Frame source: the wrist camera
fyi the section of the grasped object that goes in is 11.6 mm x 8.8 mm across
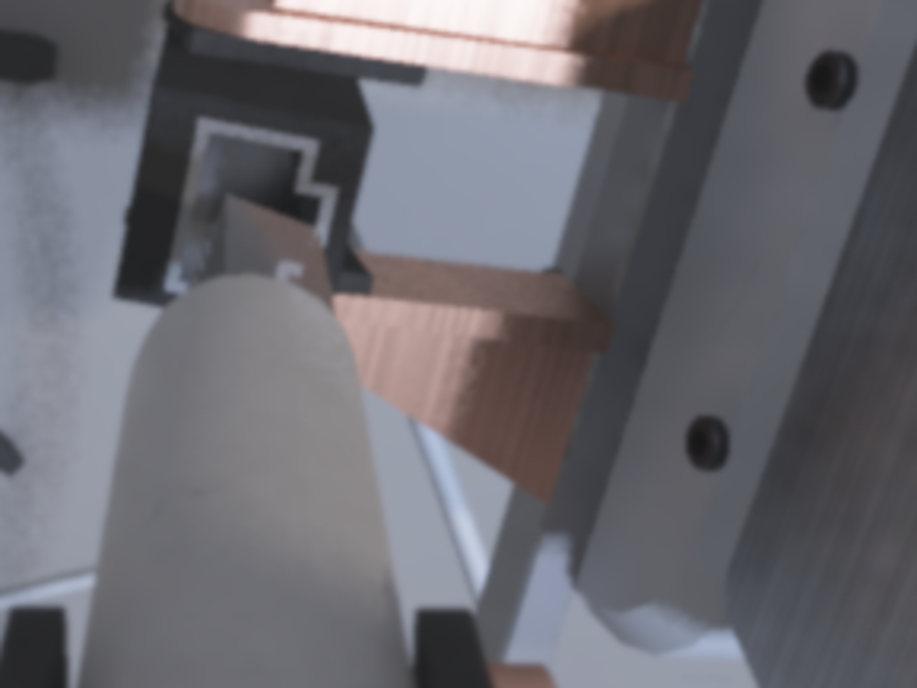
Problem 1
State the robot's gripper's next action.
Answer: Twist the grasped object 11 degrees counterclockwise, as seen from its rear end. Then guide it straight in.
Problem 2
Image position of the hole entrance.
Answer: (240, 216)
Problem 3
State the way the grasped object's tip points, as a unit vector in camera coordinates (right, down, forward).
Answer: [0.03, -0.30, 0.95]
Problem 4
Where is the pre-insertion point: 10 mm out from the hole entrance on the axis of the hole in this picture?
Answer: (240, 263)
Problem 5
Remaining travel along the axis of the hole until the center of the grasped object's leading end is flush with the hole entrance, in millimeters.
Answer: 14.1 mm
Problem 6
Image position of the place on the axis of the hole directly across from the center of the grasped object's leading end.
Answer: (240, 285)
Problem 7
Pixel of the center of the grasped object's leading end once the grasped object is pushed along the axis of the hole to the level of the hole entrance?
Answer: (240, 218)
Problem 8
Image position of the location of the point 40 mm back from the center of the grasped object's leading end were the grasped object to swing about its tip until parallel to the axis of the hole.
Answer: (240, 656)
